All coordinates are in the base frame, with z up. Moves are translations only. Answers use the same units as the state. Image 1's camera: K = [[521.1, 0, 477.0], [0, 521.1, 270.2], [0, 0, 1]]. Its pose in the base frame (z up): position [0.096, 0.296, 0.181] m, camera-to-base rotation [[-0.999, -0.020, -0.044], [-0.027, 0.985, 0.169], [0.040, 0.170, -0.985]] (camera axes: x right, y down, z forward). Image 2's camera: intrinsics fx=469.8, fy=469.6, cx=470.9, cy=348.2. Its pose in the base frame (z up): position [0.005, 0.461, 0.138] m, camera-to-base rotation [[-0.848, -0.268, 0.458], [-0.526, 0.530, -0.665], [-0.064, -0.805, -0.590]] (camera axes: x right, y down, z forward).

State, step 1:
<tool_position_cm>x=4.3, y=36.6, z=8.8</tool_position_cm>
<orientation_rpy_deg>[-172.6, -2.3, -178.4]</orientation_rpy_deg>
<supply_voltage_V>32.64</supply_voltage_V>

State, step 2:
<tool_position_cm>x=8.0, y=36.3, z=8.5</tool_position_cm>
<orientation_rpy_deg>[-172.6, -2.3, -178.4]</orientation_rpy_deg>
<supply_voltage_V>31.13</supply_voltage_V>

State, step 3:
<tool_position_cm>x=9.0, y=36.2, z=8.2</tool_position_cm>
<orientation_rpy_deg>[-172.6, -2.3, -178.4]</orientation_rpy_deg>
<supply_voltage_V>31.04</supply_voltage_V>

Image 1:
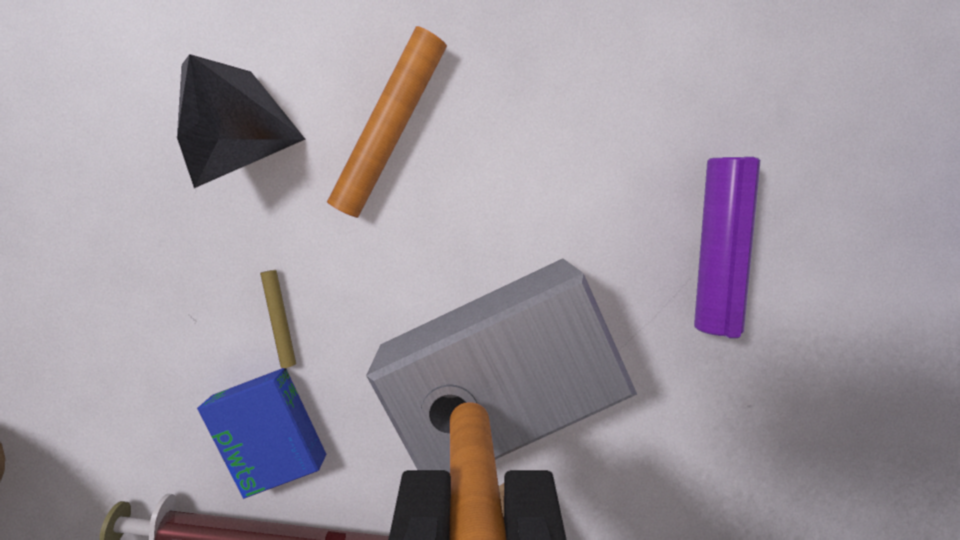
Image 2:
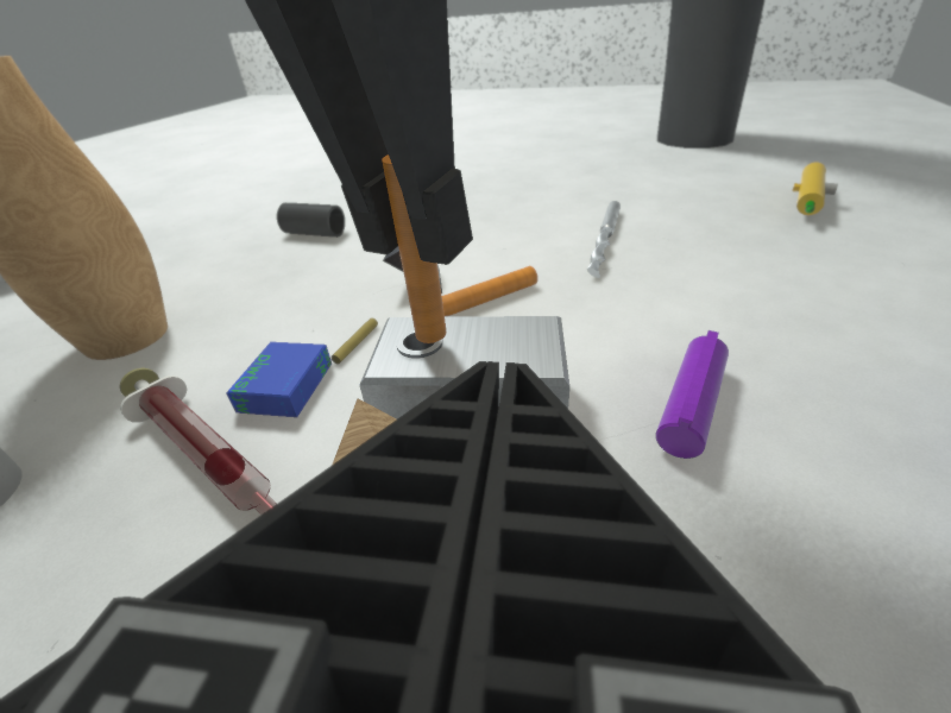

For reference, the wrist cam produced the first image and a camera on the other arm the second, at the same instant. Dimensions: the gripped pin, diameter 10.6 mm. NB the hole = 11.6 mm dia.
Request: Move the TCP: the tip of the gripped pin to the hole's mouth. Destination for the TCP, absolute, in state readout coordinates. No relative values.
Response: x=9.5, y=36.2, z=7.7
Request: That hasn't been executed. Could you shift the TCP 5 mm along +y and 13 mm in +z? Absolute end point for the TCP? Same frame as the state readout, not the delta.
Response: x=9.0, y=36.7, z=9.5
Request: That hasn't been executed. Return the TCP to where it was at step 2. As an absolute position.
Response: x=8.0, y=36.3, z=8.5
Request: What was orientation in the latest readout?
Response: [-172.6, -2.3, -178.4]
